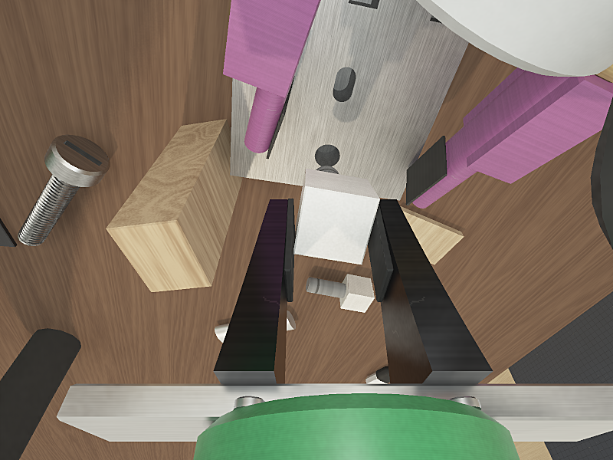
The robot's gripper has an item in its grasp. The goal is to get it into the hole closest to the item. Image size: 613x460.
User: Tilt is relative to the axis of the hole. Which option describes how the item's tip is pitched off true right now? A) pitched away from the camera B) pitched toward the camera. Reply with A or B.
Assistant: A

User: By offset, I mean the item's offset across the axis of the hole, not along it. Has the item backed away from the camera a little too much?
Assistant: No

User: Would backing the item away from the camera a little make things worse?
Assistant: No

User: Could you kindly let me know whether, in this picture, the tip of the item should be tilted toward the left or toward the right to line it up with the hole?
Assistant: The tip should be tilted toward the right.

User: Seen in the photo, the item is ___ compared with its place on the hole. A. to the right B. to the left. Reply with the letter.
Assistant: B
